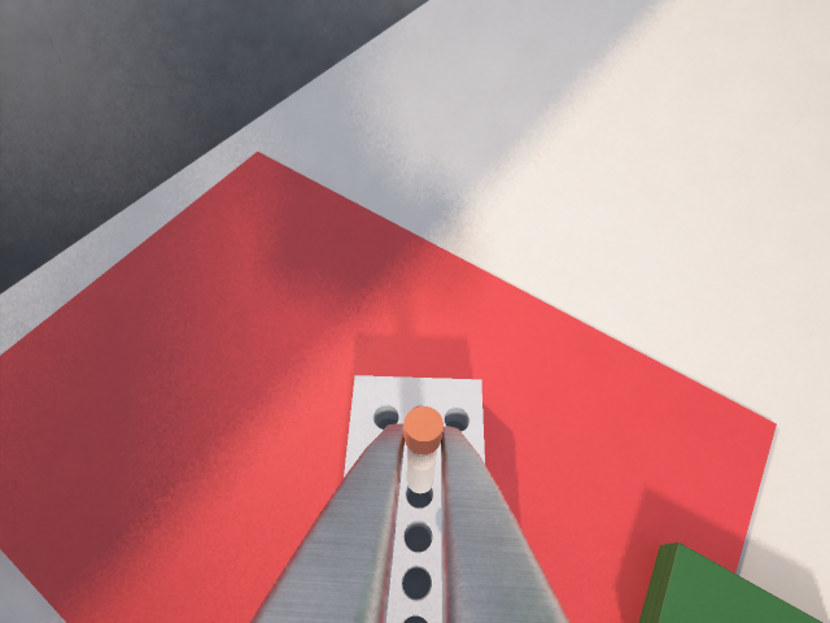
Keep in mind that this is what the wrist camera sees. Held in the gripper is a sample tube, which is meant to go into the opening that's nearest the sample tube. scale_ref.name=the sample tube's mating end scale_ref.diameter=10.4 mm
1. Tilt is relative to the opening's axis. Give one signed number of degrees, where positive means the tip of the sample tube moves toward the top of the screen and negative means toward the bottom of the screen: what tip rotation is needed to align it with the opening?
12

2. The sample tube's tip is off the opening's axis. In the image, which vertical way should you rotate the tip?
Up

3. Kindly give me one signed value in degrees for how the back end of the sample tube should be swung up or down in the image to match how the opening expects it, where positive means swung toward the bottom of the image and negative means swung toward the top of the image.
+12°

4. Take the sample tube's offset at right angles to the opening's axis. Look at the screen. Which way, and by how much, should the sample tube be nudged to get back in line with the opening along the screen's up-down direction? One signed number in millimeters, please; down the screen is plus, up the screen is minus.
+2.3 mm

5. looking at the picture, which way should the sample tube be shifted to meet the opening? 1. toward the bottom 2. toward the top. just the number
1

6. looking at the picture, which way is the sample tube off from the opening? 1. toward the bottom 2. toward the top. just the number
2
